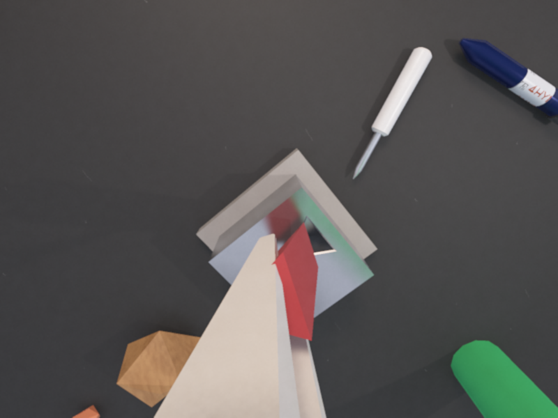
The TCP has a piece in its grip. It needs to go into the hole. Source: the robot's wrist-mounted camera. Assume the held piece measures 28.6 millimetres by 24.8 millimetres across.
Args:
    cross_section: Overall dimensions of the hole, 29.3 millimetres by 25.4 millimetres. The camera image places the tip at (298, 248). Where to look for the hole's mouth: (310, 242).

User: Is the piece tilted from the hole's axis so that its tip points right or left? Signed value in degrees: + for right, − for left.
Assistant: 6

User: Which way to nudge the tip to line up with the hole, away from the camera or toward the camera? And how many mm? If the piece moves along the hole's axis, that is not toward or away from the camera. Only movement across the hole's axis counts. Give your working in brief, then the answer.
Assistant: Tip at (298, 248), hole at (310, 242)
Gap along the axis ≈ 11.9 mm
Pushed straight in, it lands at (296, 241)
Its miss has a component of 4.7 px toward the camera
Scale that way ≈ 1.43 px/mm
Offset = 4.7 / 1.43 = 3.3 mm
Answer: away, 3.3 mm

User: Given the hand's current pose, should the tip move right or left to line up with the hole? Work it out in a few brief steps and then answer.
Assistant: Tip at (298, 248), hole at (310, 242)
Gap along the axis ≈ 11.9 mm
Pushed straight in, it lands at (296, 241)
Its miss has a component of 13.2 px left
Scale that way ≈ 1.54 px/mm
Offset = 13.2 / 1.54 = 8.6 mm
Answer: right

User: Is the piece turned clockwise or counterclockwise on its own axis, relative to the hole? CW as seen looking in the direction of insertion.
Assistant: clockwise

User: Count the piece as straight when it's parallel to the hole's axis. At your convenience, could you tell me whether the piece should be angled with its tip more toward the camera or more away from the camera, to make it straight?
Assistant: Toward

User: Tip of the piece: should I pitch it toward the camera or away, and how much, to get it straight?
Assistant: Toward, 15°

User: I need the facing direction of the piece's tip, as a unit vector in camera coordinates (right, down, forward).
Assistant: [0.14, -0.05, 0.99]

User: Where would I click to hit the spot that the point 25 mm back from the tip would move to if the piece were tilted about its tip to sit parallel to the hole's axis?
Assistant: (302, 267)

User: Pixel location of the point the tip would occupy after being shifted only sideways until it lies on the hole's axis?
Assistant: (313, 249)
